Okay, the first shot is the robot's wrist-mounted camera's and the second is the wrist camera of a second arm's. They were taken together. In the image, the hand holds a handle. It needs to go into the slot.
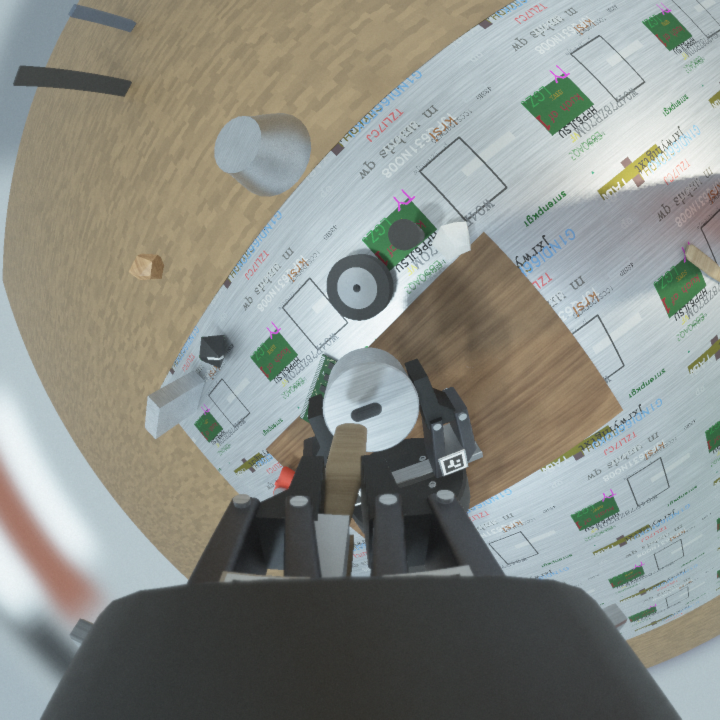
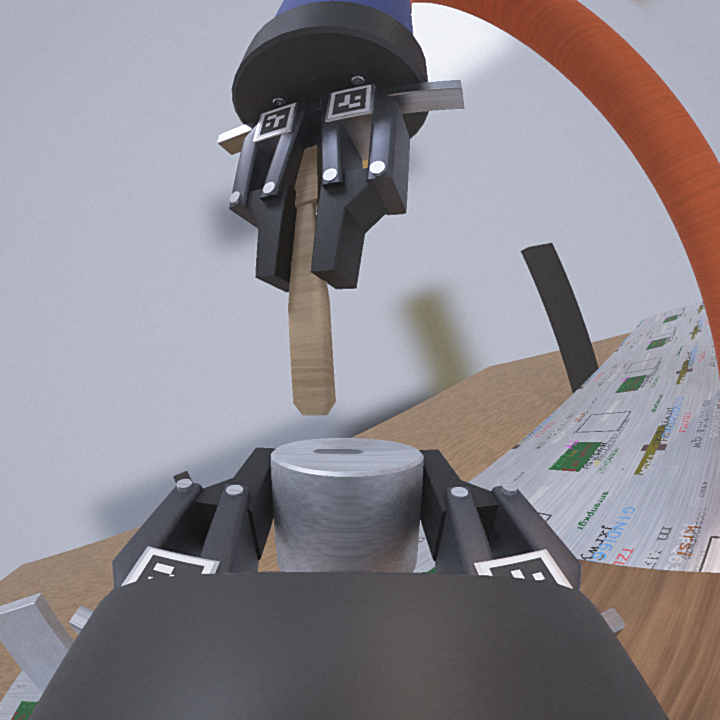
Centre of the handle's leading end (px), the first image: x=351, y=426
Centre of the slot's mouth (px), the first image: x=366, y=412
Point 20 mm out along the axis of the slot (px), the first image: x=368, y=429
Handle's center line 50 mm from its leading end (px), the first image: x=341, y=492
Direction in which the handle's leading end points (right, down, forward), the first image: [0.05, -0.25, 0.97]
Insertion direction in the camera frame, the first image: [-0.02, -0.22, 0.98]
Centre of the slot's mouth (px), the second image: x=338, y=451
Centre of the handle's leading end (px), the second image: x=315, y=414
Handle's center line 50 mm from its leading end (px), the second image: x=307, y=261
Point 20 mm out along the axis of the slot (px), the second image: x=339, y=389
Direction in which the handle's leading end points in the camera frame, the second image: [0.06, 1.00, -0.03]
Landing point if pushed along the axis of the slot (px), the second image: x=315, y=450
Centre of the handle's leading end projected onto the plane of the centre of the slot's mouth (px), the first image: x=352, y=416
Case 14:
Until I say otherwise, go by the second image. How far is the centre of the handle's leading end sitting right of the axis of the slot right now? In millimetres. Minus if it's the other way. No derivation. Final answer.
-7.5
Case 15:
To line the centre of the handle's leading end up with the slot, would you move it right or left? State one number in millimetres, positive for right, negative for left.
7.5
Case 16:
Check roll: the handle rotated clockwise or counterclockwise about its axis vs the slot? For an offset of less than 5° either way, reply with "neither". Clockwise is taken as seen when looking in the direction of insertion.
Clockwise
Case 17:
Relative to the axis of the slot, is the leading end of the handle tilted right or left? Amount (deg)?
Right, 4°
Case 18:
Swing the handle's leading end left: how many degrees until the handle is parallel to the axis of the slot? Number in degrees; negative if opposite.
4
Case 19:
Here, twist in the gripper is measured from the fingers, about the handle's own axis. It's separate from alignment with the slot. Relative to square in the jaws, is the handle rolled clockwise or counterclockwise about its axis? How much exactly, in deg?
0°
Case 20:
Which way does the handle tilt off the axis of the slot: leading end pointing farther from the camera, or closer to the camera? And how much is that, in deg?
0°
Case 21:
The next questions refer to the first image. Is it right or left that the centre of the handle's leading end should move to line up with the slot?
Right
